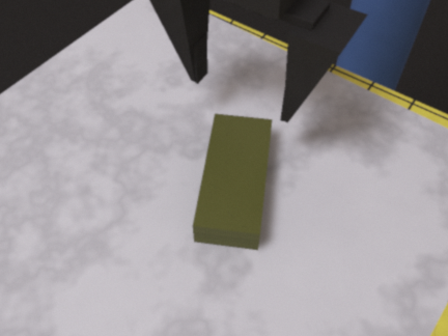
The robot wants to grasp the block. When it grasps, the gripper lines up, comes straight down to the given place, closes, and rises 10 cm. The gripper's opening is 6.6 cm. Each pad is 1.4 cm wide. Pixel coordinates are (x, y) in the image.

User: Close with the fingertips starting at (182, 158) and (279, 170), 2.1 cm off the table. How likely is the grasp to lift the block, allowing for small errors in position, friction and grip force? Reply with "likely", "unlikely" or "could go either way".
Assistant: could go either way
